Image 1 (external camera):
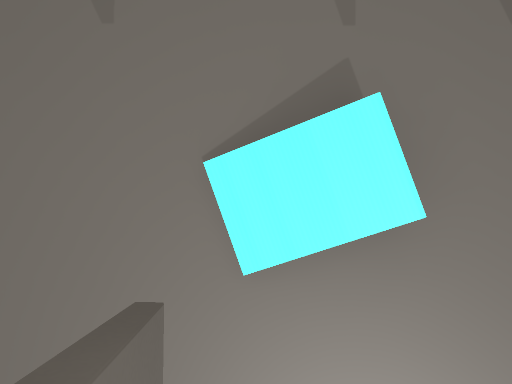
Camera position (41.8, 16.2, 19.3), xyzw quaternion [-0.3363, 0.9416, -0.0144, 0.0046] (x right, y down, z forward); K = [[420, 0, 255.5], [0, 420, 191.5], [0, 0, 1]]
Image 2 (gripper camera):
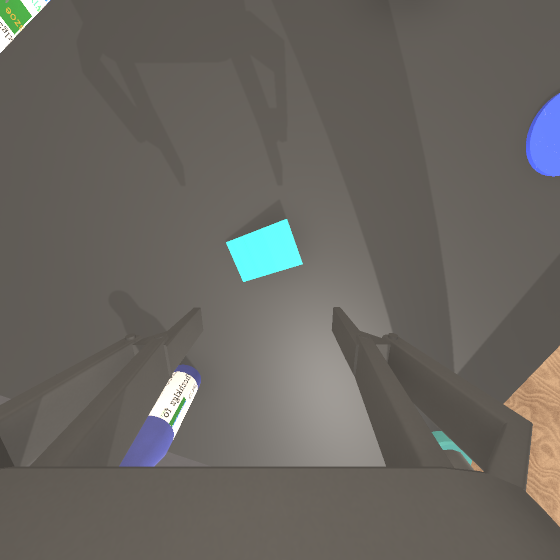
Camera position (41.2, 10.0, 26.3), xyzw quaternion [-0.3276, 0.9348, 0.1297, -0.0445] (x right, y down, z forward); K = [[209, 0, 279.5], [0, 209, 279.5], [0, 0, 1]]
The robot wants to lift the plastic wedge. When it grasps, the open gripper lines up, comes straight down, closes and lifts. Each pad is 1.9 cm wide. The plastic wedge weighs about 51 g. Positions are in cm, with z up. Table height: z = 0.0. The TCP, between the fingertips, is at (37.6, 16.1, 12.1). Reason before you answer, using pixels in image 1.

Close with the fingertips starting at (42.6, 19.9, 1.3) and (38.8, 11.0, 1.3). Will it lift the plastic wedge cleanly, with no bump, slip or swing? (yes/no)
Open fingertips: (185, 260) and (385, 155)
Their height above the table: 1.3 cm
Way in: a finger hits the plastic wedge at (388, 129).
Answer: no
